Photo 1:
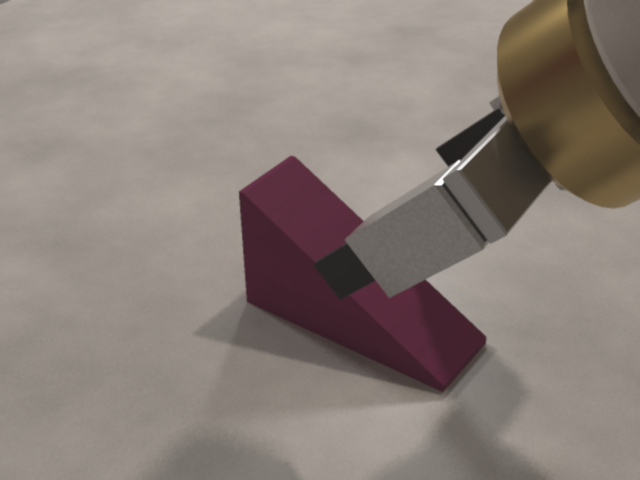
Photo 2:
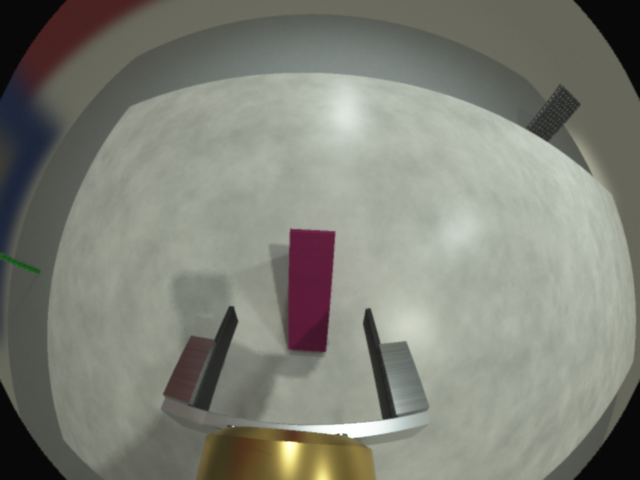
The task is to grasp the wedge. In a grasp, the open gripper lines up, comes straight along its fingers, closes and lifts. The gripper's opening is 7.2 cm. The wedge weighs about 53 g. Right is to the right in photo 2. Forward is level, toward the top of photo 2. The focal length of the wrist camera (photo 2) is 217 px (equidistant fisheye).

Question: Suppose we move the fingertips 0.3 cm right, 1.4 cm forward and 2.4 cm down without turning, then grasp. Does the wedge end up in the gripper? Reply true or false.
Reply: false

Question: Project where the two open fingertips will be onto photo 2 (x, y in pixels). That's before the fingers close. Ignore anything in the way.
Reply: [253, 294] and [359, 295]

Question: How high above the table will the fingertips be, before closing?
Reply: 2.8 cm

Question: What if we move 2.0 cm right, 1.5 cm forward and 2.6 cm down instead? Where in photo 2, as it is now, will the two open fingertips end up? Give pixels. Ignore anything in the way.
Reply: [278, 295] and [383, 293]

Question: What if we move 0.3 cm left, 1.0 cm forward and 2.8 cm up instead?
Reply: [211, 290] and [370, 293]

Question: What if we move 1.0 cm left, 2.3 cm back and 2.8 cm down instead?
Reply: [236, 345] and [340, 350]

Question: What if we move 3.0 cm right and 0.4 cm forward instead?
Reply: [288, 310] and [413, 306]
